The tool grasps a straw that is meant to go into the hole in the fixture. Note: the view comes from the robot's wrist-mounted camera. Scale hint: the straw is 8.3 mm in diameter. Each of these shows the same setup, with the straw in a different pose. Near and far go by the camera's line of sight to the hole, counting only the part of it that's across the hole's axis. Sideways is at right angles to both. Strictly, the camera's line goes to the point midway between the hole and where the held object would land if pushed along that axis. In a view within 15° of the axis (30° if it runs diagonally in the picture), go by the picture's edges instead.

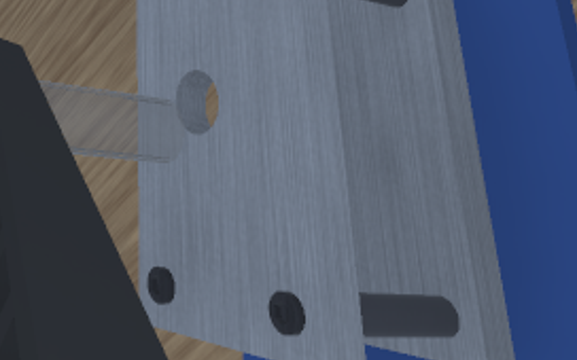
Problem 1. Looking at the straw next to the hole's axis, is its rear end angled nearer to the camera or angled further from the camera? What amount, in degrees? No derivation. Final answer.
0°
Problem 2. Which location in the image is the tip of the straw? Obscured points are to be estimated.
(163, 130)

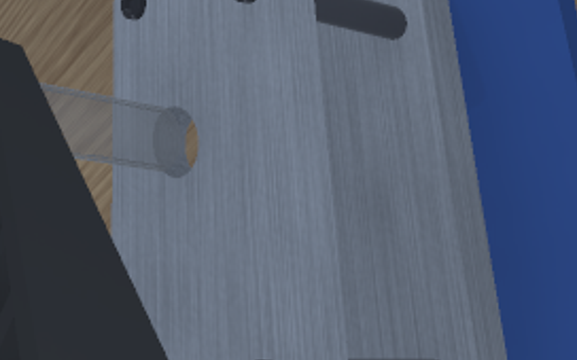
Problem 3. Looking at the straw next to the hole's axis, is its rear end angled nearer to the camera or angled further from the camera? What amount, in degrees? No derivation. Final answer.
1° nearer
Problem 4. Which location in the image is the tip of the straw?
(159, 138)

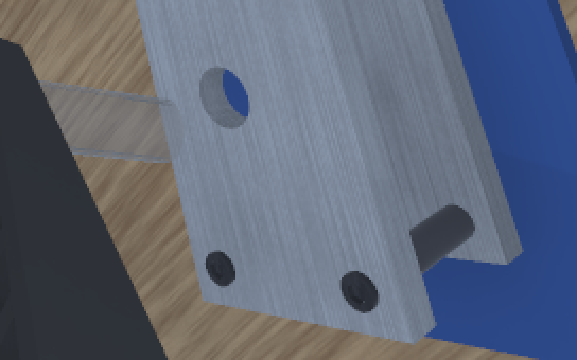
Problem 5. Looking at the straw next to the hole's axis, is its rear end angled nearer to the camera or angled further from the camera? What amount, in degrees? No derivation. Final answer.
2° further
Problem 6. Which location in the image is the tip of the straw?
(163, 130)

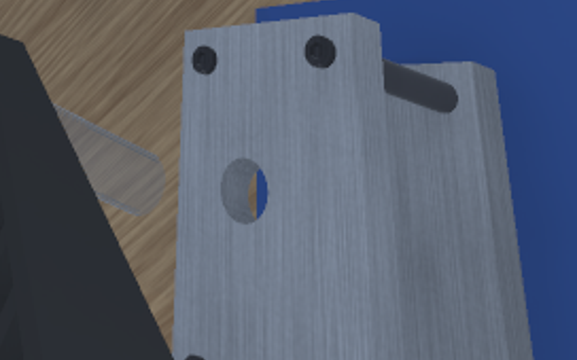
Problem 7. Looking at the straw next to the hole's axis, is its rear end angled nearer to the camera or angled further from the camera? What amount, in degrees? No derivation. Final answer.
3° nearer
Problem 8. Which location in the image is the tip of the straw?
(141, 183)

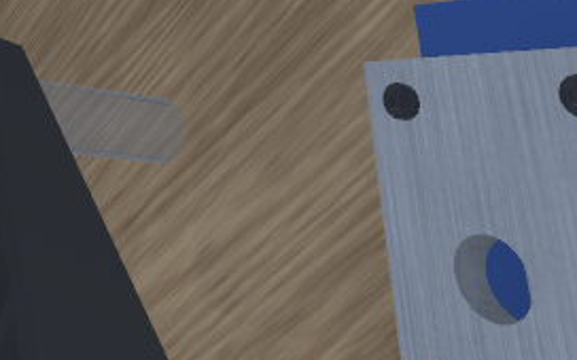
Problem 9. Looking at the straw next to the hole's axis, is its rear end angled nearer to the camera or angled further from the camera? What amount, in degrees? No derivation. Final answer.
0°
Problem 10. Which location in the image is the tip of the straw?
(163, 130)

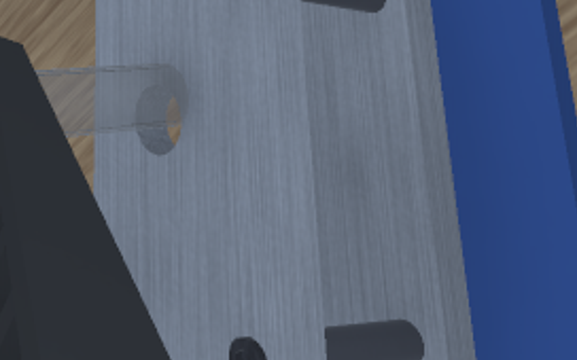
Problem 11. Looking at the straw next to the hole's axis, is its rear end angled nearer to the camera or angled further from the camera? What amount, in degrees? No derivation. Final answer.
5° further
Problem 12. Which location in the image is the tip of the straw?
(168, 94)

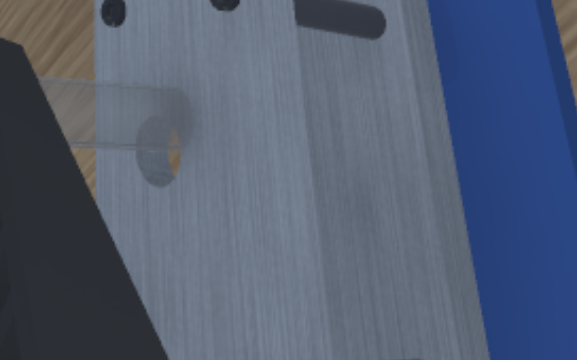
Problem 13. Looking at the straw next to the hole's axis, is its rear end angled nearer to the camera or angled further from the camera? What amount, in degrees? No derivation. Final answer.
7° further
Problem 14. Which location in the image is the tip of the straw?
(174, 118)
